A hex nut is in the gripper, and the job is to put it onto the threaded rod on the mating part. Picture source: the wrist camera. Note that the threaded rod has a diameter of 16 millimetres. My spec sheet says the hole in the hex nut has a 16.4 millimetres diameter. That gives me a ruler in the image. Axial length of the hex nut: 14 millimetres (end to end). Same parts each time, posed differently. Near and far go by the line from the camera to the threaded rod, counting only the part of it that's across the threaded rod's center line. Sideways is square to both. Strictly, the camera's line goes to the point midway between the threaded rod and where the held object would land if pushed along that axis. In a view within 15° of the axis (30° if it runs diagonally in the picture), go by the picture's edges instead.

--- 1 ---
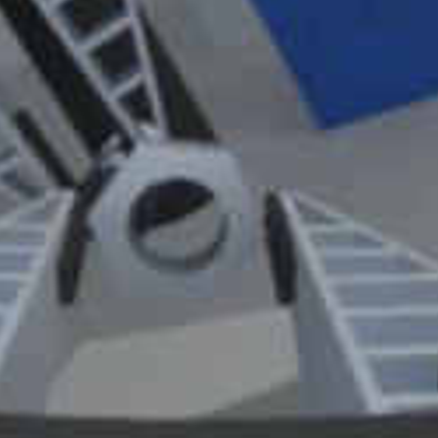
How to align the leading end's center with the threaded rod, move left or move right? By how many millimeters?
Left, 12 mm
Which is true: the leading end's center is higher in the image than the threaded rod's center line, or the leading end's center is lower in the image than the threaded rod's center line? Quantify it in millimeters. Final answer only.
0 mm
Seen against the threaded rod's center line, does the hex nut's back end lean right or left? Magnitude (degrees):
0 degrees
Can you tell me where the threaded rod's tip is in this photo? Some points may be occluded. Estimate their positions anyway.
(114, 207)
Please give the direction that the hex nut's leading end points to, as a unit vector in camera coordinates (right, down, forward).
[-0.01, 0.01, 1.00]

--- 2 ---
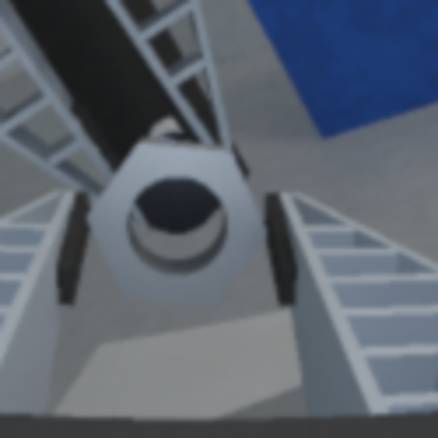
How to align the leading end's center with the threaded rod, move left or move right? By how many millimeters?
0 mm
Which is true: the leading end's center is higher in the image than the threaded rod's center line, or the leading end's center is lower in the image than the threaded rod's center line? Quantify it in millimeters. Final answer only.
Lower, 2 mm
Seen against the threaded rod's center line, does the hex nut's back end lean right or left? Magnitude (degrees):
0 degrees
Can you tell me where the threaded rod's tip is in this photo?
(176, 194)
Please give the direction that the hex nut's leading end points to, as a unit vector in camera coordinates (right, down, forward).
[-0.02, 0.04, 1.00]

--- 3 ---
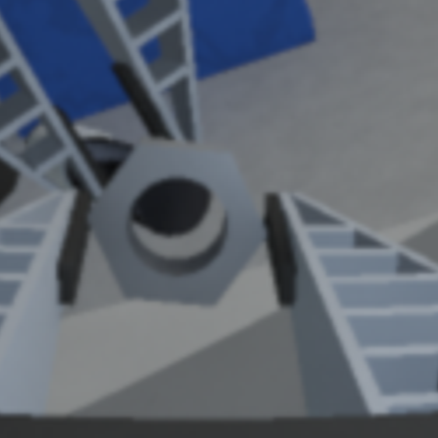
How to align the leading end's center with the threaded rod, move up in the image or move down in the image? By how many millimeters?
Up, 2 mm
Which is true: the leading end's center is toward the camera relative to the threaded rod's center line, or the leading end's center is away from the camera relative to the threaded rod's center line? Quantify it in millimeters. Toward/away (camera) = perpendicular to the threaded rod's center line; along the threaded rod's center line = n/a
Toward, 3 mm
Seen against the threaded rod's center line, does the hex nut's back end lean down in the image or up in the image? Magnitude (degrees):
Down, 9 degrees
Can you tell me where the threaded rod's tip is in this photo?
(174, 197)
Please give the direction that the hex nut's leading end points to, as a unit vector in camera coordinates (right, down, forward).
[-0.01, 0.01, 1.00]

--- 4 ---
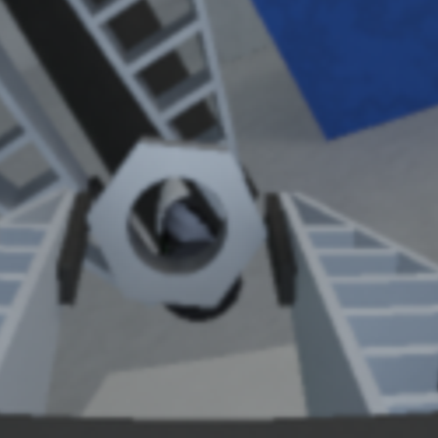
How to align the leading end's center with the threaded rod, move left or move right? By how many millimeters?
Right, 4 mm
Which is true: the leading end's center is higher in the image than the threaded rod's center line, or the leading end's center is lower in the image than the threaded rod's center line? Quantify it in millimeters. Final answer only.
Higher, 13 mm
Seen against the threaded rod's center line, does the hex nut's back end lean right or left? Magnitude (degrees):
0 degrees
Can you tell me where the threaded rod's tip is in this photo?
(198, 282)
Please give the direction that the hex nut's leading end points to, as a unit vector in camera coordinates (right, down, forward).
[-0.01, 0.02, 1.00]

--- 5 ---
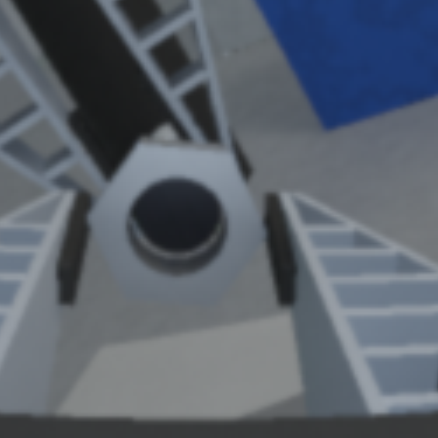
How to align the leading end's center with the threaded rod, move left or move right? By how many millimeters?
0 mm
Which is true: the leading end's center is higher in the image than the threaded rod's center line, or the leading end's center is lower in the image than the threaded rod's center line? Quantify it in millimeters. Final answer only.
0 mm
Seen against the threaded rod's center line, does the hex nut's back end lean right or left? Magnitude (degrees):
0 degrees
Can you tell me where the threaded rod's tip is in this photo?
(177, 212)
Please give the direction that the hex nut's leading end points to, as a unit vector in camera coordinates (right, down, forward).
[-0.01, 0.01, 1.00]

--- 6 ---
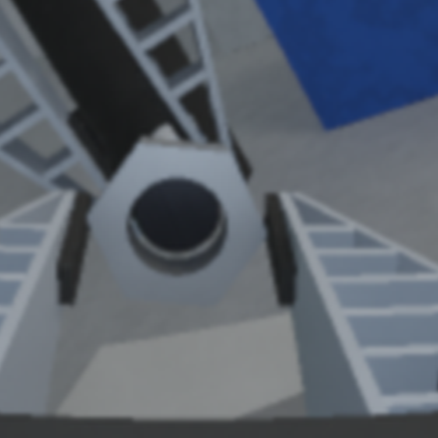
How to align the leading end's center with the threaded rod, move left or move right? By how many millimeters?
0 mm
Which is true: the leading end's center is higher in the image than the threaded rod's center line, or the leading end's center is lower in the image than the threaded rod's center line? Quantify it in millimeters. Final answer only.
0 mm
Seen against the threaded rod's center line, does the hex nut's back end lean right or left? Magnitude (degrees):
0 degrees
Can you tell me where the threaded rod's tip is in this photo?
(177, 212)
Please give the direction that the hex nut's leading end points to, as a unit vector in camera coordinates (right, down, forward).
[-0.01, 0.01, 1.00]

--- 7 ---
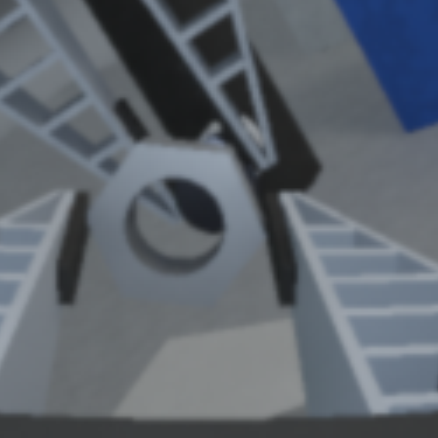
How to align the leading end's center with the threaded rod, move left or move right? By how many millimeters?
Right, 5 mm
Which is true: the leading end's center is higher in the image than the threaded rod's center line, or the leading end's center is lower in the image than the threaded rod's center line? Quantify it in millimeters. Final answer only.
Lower, 2 mm
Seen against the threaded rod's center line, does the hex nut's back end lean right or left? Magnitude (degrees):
0 degrees
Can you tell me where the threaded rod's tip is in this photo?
(214, 194)
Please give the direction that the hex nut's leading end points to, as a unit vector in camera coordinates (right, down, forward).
[0.08, 0.02, 1.00]
